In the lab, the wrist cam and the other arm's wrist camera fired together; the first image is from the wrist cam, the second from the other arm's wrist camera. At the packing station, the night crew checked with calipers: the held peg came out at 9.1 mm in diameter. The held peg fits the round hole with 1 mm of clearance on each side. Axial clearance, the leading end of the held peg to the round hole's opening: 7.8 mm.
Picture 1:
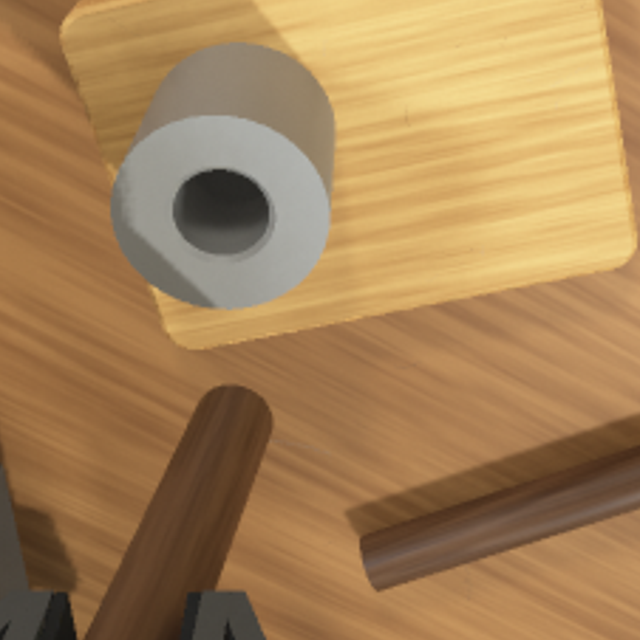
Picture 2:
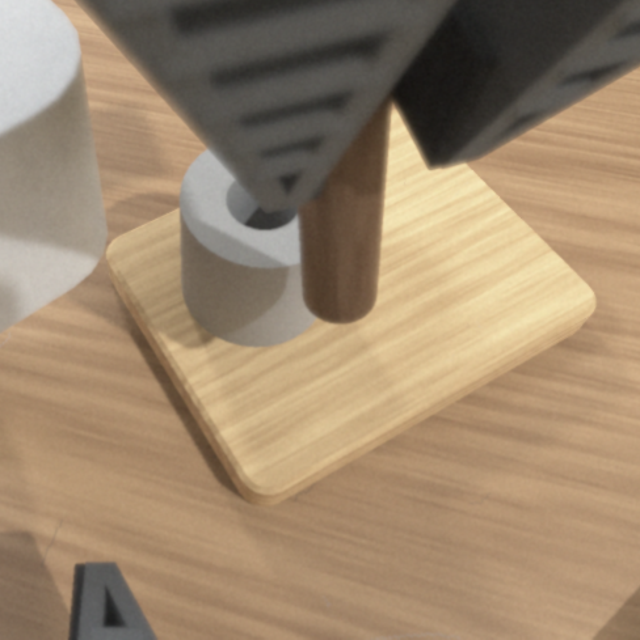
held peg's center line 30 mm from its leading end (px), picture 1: (158, 600)
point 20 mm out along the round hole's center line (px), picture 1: (195, 310)
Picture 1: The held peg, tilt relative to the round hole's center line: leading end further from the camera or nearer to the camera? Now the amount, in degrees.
further, 3°
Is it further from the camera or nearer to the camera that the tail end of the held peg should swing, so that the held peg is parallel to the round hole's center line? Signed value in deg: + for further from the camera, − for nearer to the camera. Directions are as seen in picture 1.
3
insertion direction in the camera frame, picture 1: [0.00, -0.40, 0.91]
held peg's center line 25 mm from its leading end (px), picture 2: (340, 160)
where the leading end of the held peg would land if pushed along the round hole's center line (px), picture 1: (241, 379)
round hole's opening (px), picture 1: (220, 216)
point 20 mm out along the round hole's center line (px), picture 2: (274, 102)
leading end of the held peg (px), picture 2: (339, 292)
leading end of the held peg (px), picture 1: (234, 419)
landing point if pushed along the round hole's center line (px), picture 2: (330, 322)
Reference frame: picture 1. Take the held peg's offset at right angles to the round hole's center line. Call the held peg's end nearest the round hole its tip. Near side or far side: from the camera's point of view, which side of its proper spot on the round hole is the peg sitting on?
Far side
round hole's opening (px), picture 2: (263, 197)
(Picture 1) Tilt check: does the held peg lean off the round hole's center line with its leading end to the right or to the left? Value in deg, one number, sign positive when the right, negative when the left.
8
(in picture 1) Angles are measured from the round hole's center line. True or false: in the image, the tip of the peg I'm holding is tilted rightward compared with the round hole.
True
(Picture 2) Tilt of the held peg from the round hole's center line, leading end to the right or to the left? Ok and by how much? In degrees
right, 8°
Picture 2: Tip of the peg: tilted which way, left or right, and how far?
8° to the right
